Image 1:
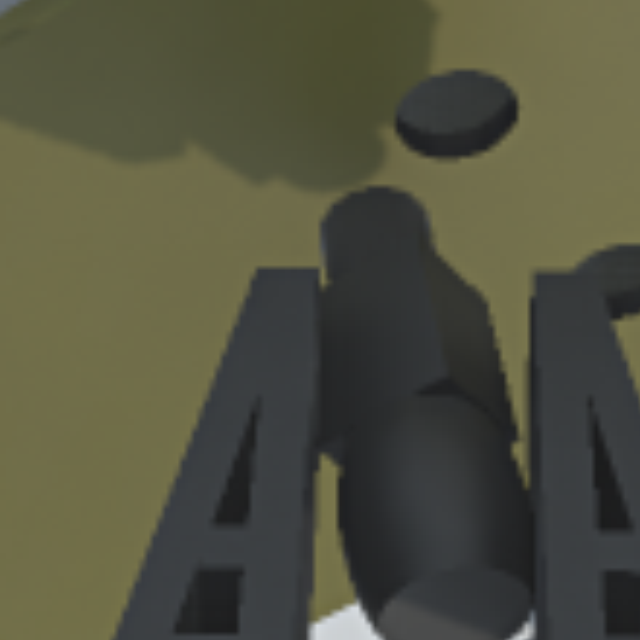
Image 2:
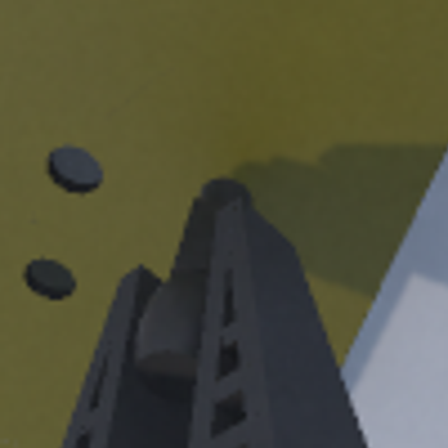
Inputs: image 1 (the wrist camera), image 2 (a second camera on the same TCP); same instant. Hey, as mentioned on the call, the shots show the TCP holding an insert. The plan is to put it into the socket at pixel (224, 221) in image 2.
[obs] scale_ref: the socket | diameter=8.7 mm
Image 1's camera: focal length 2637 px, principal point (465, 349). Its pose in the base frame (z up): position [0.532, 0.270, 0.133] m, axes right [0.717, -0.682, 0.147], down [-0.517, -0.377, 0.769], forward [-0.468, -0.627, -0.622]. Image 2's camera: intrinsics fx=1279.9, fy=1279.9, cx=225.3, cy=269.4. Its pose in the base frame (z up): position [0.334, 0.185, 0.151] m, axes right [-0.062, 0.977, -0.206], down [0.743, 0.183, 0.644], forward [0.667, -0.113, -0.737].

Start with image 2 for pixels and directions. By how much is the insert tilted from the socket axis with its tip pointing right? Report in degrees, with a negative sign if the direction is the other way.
-2
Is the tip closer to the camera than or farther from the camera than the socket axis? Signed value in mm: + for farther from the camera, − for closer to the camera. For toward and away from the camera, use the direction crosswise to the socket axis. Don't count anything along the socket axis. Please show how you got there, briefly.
Image 2: tip at (226, 197), socket at (224, 221)
Image 1: tip at (373, 225), socket at (456, 115)
Let g be the gap along the axis, d the offset away from image 2's camera, and s the offset to the right in image 2
s ≈ -0.8 mm
In image 2 it looks -3.3 mm out along the axis: 0.65 g + 0.76 d = -3.3
In image 1 it looks 6.2 mm out along the axis: 0.73 g - 0.29 d - 0.62 s = 6.2
Solving: g = 4.5 mm, d = -8.2 mm
Answer: -8.2
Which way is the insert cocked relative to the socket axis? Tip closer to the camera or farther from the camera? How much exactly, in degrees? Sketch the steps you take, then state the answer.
If it were straight, the insert would be seen about 39° from end-on
It's seen about 42° from end-on
Its rear end leans 42 - 39 = 3° farther from the camera, so its tip points closer to the camera
Answer: 3° closer
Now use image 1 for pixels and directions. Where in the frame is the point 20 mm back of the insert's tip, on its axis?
(419, 444)
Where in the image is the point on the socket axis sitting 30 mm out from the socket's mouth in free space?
(527, 463)
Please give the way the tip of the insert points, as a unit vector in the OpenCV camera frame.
[-0.17, -0.73, 0.66]
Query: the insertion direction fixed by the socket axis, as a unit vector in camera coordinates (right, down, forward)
[-0.15, -0.77, 0.62]
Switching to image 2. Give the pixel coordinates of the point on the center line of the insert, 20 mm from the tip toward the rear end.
(198, 297)
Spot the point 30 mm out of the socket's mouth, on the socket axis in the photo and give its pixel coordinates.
(176, 363)
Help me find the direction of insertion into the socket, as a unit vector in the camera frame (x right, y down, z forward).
[0.21, -0.64, 0.74]
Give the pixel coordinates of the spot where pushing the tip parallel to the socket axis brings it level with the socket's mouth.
(233, 178)
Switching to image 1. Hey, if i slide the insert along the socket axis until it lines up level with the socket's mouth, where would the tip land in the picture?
(365, 176)
